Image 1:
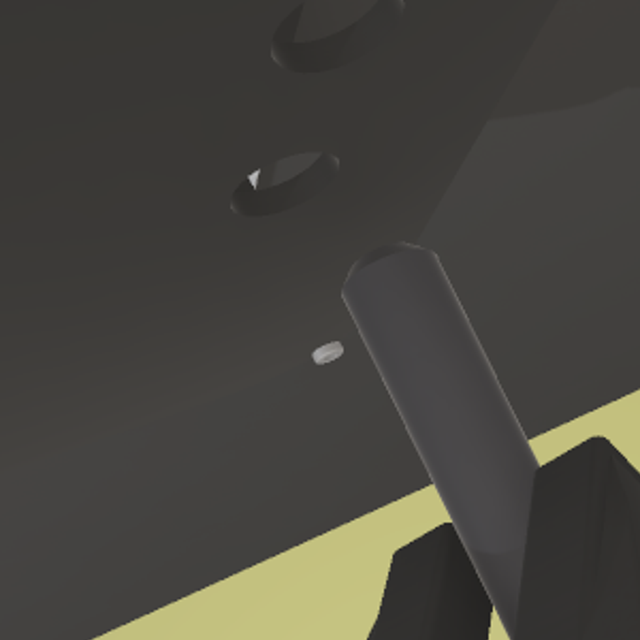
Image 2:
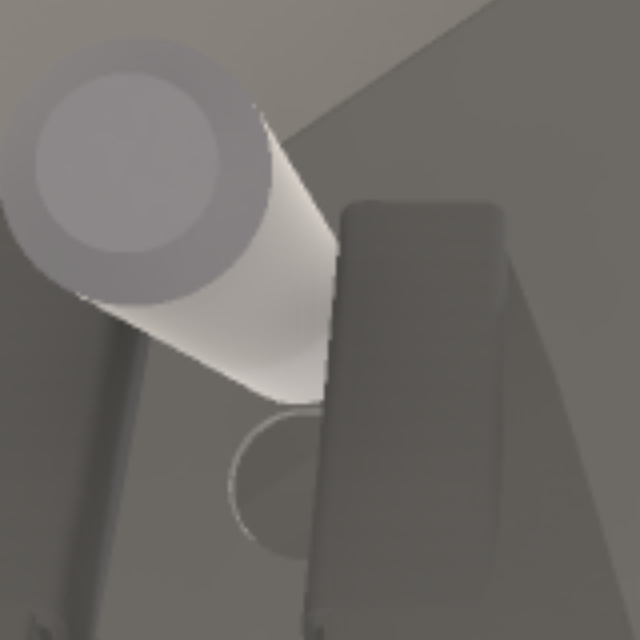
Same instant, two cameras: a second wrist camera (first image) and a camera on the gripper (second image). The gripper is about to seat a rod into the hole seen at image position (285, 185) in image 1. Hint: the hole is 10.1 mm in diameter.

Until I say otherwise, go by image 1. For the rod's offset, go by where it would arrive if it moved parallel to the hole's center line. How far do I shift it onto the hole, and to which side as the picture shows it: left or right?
4.5 mm to the left
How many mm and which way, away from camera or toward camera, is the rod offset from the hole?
8.2 mm away from the camera.
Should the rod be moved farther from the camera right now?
No
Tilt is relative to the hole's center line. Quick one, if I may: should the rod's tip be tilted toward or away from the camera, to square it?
Toward
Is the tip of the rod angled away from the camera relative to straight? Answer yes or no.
yes
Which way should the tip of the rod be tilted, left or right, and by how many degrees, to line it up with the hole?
Left, 2 degrees
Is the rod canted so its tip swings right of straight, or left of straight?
Right
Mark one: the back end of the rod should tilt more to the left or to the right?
right
